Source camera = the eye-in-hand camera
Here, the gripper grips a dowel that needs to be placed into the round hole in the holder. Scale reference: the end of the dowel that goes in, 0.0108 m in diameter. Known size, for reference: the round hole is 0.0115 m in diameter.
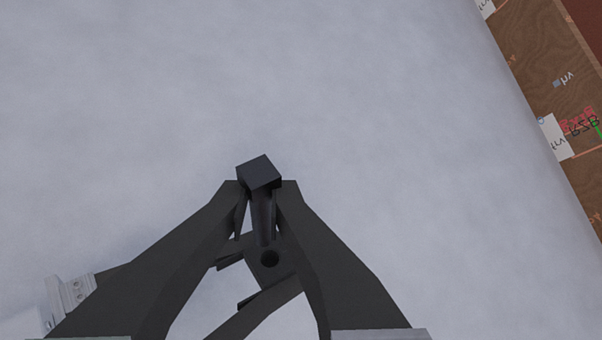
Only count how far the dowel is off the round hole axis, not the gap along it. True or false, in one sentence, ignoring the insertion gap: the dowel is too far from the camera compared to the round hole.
False, it is not too far from the camera.
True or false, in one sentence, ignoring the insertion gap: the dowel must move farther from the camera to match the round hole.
True, it must move farther from the camera.
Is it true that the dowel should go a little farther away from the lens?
Yes
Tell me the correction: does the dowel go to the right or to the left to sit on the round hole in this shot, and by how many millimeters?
To the right, 2.8 millimeters
